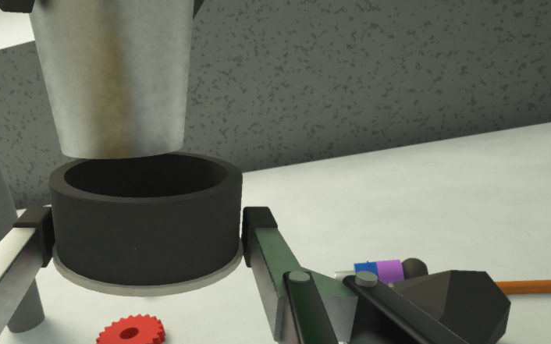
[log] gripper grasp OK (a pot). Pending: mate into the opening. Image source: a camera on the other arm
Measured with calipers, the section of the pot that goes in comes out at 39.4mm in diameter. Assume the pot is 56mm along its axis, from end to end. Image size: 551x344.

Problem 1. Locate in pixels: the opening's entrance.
[146, 171]
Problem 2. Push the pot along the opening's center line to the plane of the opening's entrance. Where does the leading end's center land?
[123, 161]
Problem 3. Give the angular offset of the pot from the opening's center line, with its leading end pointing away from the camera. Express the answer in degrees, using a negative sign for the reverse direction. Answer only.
-4
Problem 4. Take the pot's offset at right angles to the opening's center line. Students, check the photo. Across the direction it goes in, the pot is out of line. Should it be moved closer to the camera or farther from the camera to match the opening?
Closer
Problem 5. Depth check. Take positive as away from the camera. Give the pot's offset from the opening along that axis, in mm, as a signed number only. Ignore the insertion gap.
+13.3
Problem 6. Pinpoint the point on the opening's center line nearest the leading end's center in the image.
[146, 156]
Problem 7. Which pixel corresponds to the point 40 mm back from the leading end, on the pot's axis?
[112, 12]
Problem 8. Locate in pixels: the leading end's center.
[123, 148]
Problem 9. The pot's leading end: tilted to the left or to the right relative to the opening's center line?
right
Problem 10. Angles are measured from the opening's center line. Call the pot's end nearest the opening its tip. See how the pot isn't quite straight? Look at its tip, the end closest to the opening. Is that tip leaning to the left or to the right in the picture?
Right
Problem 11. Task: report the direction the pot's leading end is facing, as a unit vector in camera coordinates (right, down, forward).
[0.04, 0.94, 0.35]
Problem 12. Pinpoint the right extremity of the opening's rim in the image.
[226, 169]
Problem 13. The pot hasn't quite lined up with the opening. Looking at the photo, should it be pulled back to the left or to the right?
It should be pulled back to the right.
